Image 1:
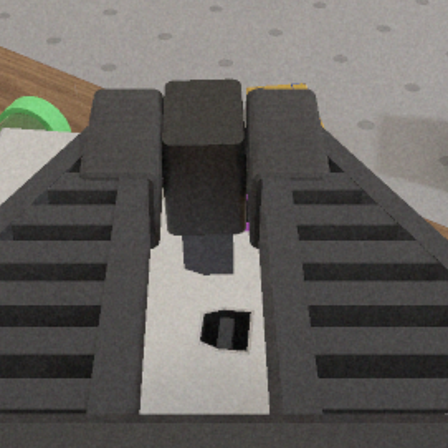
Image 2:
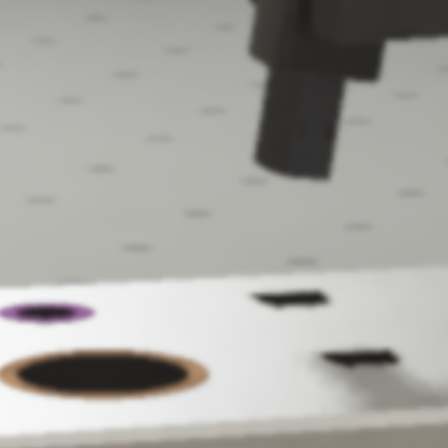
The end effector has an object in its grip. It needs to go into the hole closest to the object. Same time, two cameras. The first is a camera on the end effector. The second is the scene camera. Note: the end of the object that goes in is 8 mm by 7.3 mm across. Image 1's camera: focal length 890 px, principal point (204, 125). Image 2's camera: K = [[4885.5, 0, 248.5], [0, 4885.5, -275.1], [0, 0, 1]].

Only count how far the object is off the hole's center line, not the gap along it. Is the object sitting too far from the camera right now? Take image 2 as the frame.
No

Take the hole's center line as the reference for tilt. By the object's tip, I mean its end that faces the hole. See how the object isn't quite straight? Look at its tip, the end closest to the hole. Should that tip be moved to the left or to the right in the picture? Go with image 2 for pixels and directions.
Right

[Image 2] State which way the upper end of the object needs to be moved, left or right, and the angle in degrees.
Left, 9 degrees

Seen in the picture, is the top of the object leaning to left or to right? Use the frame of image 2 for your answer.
right

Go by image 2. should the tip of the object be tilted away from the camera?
yes

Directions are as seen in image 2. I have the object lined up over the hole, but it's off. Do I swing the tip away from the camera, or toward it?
Away from the camera.
